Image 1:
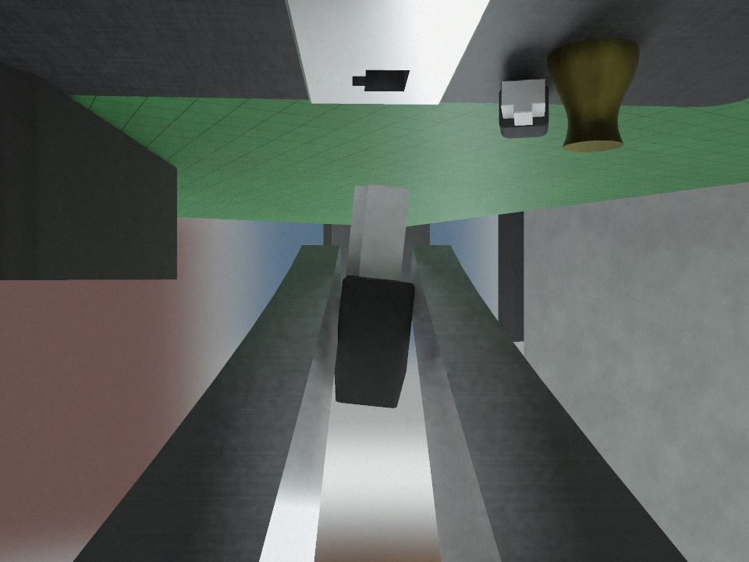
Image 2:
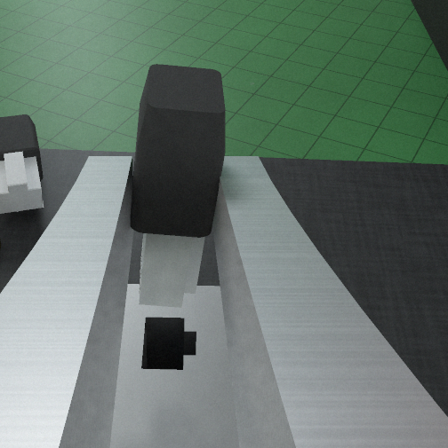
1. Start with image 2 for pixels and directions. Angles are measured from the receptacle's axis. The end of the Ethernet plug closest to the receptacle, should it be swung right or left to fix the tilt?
It should be swung right.

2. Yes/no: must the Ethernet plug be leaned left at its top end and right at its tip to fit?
yes

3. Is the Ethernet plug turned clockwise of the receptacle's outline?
No.

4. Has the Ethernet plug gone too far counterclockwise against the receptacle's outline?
Yes

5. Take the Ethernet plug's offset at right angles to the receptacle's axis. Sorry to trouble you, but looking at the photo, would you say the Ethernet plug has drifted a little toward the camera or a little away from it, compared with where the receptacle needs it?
toward

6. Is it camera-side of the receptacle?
Yes.
